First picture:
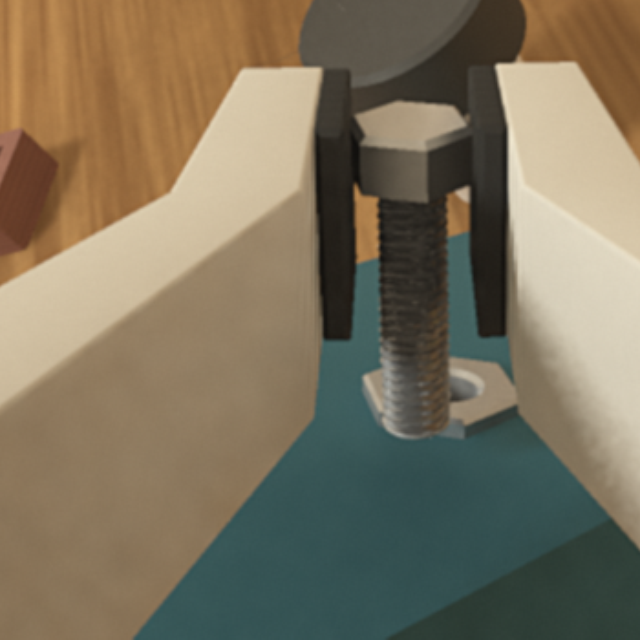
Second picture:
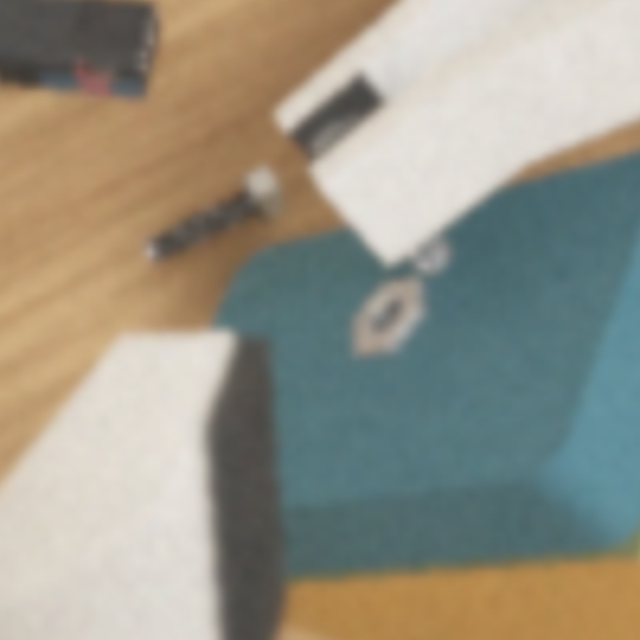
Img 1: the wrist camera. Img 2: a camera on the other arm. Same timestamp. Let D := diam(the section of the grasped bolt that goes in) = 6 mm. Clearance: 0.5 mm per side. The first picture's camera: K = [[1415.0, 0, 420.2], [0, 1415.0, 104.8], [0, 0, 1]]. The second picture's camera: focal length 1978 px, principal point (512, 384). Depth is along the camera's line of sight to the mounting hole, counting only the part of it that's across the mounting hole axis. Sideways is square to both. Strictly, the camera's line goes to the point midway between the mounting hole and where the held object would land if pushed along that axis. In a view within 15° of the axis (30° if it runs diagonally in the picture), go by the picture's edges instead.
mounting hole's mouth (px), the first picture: (442, 384)
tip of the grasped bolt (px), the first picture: (416, 422)
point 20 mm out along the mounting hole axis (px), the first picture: (447, 182)
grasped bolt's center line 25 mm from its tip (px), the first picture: (411, 152)
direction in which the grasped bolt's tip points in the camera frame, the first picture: [0.02, 0.94, 0.34]
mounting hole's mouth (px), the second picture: (384, 314)
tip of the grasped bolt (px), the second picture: (436, 259)
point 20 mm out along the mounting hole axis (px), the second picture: (300, 240)
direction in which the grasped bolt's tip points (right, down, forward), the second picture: [0.53, 0.61, 0.60]
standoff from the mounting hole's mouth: 2.1 mm
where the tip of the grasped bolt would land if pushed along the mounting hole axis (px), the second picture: (444, 267)
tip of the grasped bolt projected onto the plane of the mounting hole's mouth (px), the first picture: (415, 444)
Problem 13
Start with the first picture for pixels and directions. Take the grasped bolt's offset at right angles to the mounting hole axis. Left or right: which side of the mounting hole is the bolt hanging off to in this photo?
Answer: left
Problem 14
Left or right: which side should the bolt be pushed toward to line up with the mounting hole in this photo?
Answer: right
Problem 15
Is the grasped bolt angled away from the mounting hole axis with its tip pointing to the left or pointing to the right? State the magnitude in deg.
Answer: right, 2°
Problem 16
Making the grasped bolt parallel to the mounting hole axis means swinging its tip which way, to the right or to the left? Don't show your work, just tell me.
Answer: left
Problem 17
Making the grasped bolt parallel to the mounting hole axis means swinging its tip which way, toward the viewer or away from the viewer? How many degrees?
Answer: toward, 6°
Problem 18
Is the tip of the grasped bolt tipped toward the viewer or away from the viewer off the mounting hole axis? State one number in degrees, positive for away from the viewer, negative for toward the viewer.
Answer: 6
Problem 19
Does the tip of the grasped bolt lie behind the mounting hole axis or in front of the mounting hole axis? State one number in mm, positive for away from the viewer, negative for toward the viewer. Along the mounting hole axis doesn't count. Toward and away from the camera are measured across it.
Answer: -12.5
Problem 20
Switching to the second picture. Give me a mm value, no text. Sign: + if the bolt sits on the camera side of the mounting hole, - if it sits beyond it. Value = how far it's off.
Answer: 4.3
